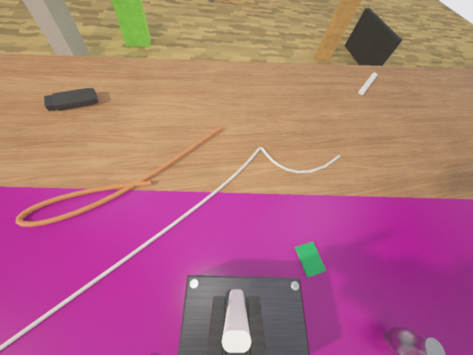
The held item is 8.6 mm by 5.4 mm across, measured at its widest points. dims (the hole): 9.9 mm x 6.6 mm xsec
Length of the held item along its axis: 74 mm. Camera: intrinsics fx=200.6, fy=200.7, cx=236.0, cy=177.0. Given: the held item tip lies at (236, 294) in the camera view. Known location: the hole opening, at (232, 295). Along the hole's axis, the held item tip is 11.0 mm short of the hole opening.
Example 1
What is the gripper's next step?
Swing the held item's rear end 7.6 deg right and 9.2 deg up in the image, pivoting on its tip. Shift the held item 1 mm left and 1 mm down in the image. Then guide it straight in.
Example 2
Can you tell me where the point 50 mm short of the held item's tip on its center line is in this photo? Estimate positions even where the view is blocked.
(236, 317)
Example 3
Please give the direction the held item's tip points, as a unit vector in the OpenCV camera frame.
[0.00, 0.35, 0.94]
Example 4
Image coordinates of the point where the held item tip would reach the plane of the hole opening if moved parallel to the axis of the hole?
(234, 294)
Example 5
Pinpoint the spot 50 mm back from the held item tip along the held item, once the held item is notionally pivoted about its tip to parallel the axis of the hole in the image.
(252, 294)
